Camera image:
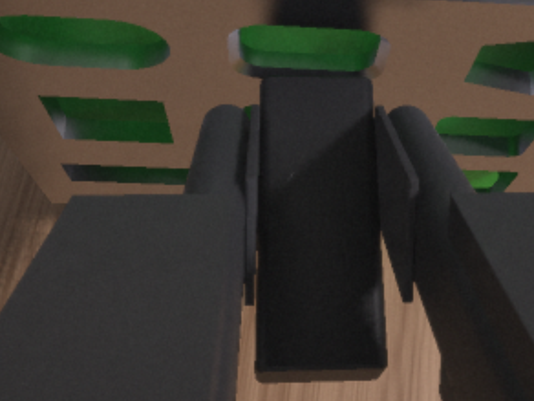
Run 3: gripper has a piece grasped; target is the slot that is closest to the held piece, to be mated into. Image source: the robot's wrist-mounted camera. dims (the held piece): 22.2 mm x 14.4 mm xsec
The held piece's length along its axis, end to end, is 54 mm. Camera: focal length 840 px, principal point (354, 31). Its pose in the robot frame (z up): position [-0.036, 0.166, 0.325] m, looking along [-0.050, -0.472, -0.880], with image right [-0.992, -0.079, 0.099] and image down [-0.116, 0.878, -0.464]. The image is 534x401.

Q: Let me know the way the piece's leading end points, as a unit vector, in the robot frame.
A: [0.11, -0.99, -0.05]
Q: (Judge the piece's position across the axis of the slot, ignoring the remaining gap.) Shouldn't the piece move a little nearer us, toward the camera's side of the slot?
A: Yes
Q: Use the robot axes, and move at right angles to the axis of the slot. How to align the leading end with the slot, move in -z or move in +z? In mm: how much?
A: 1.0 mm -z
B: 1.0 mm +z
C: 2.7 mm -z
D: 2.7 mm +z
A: D
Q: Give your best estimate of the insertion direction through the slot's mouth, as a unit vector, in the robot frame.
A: [0.07, -1.00, 0.00]
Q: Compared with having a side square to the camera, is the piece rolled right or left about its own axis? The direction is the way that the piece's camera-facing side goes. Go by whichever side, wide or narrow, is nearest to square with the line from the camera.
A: right
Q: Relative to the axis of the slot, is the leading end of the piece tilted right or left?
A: left
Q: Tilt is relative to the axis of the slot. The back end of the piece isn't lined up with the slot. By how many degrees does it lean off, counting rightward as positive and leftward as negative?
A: +3°
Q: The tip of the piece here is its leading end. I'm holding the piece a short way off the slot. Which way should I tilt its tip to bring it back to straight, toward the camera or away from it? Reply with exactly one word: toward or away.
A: toward
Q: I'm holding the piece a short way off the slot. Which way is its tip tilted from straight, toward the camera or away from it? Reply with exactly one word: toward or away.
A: away
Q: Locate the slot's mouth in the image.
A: (308, 55)
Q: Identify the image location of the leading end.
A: (315, 90)
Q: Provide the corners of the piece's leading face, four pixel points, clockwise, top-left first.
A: (263, 75), (370, 76), (363, 104), (263, 104)
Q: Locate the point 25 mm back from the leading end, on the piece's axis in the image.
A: (317, 210)
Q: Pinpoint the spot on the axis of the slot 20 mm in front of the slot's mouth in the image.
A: (304, 149)
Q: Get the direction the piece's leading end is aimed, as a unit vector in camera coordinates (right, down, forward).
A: [-0.04, -0.86, 0.50]
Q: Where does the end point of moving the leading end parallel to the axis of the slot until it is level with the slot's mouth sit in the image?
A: (316, 62)
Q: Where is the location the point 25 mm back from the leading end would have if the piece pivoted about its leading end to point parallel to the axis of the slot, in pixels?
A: (311, 212)
